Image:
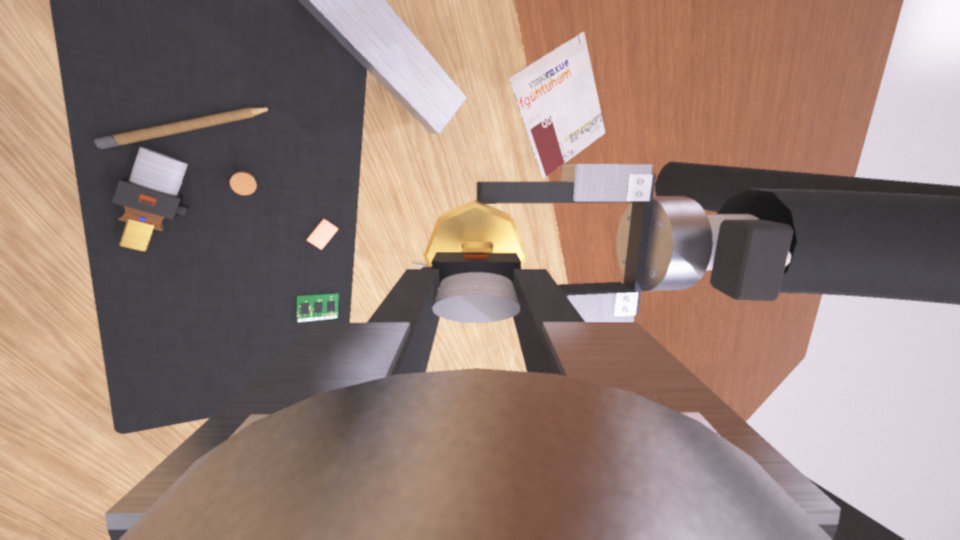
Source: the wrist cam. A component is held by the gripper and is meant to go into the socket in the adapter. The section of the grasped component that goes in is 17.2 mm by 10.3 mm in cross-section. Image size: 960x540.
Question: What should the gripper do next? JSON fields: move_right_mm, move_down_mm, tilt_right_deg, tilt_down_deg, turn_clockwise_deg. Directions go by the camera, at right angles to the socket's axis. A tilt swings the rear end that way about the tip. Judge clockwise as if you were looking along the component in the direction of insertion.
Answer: {"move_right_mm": 0.3, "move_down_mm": -0.1, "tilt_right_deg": 0, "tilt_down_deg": 0, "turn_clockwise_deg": 0}
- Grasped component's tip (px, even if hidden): (476, 256)
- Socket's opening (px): (476, 252)
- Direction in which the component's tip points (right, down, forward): [-0.01, -0.26, 0.97]
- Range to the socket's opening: 21.7 cm
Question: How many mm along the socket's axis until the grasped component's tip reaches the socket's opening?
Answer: Unclear from nearly end-on: probably 0 to 17 mm. A look from the side would help.
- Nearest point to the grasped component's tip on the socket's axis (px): (476, 256)
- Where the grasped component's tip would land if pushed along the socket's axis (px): (476, 252)
